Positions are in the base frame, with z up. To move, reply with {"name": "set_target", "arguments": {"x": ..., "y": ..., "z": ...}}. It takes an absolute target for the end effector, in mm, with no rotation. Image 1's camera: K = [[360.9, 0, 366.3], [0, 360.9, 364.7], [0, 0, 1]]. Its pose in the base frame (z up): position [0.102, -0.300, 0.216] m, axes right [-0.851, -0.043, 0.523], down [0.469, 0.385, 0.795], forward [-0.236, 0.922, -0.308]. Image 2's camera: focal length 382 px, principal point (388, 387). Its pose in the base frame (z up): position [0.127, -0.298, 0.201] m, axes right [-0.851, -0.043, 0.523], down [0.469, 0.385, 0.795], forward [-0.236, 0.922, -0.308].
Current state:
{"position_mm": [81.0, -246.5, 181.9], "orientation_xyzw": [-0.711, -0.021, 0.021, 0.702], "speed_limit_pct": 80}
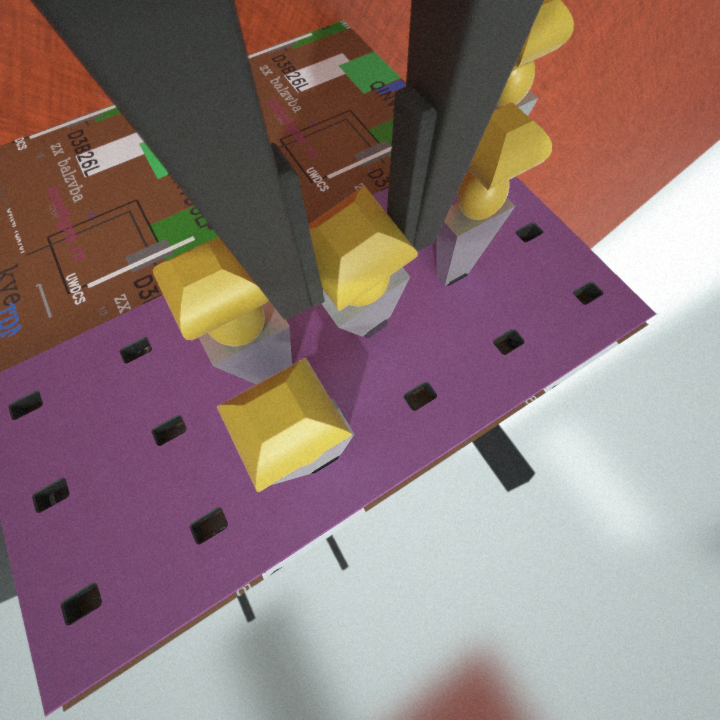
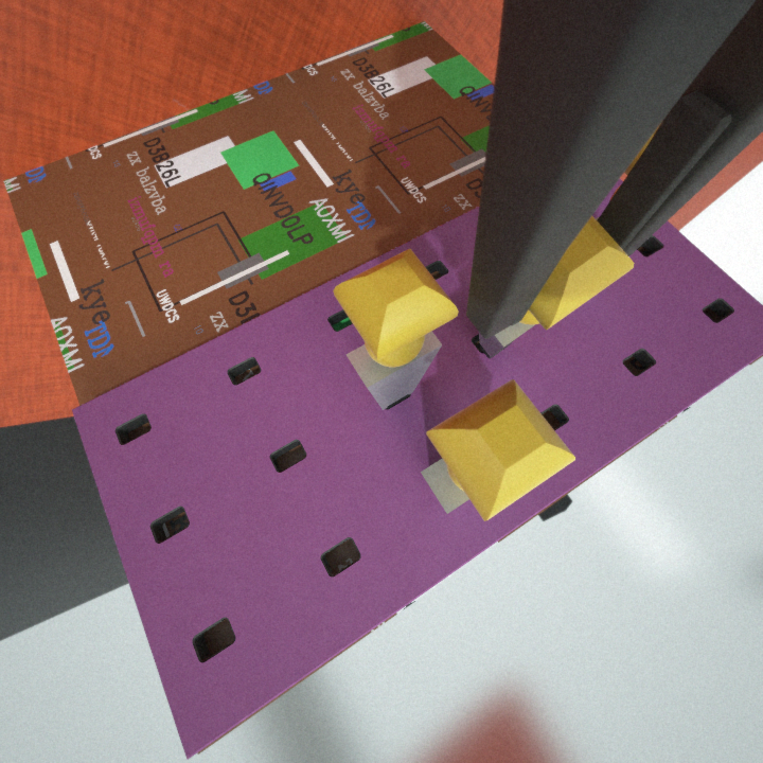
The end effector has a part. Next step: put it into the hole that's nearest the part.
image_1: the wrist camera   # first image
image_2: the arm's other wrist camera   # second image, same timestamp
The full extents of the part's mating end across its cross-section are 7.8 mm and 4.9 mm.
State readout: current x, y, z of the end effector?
[81.0, -246.5, 181.9]
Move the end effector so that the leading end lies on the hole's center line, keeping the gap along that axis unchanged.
{"name": "set_target", "arguments": {"x": 81.0, "y": -246.5, "z": 179.0}}
